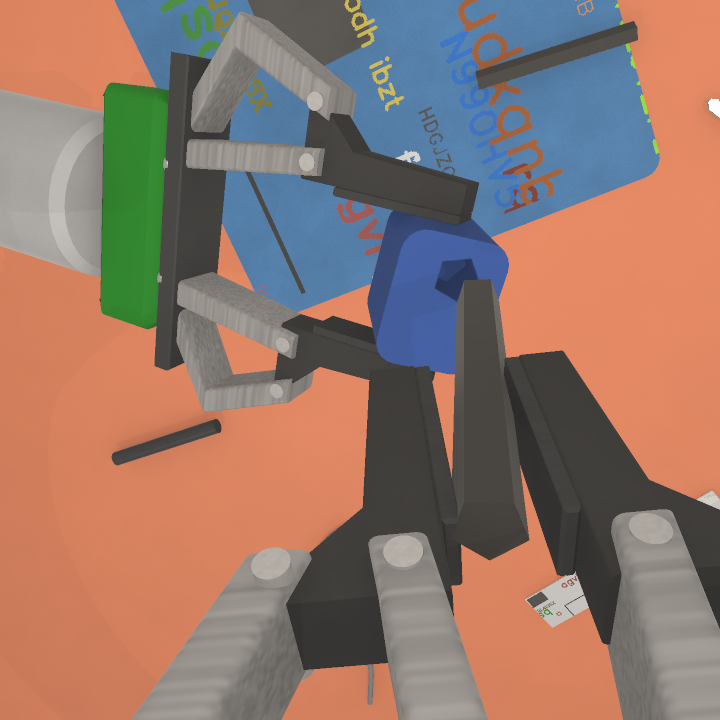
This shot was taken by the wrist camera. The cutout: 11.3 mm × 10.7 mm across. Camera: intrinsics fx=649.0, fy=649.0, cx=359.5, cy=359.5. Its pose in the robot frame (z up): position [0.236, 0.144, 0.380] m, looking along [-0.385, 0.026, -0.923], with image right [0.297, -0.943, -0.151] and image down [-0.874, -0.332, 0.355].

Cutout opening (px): [457, 279]
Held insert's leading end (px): [477, 296]
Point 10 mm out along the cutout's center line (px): [466, 292]
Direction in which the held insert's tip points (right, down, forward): [0.14, -0.45, 0.88]
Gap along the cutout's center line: 11.4 mm
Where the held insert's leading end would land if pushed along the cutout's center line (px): [467, 281]
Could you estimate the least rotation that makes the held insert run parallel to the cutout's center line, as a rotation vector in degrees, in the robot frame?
[11, 5, 1]
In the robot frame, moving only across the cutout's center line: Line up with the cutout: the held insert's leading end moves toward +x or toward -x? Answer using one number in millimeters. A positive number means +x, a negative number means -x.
-0.2
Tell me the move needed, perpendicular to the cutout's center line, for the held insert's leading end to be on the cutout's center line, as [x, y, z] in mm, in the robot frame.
[-0.2, 2.4, 0.6]
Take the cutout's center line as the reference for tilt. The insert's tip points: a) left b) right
b
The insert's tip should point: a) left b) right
a
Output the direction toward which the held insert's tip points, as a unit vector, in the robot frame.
[0.10, 0.04, -0.99]
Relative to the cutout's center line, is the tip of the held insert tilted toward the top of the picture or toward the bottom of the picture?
Up
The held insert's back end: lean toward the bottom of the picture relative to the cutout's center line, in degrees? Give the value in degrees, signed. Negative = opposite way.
2.1
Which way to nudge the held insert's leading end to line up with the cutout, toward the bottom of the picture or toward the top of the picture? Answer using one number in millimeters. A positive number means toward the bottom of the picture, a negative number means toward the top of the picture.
-0.5
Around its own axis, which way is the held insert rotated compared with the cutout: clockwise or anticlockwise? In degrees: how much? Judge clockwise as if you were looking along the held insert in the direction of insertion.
1.1° anticlockwise
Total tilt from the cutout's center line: 12.1°
